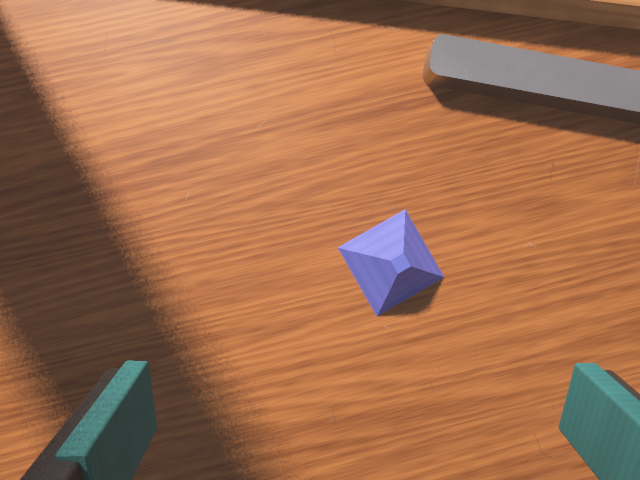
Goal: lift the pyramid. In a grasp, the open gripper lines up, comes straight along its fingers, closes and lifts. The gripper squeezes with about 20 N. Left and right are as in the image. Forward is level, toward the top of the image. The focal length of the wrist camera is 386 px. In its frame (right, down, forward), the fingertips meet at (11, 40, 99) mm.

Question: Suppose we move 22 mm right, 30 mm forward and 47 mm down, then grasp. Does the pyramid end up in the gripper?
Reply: No.
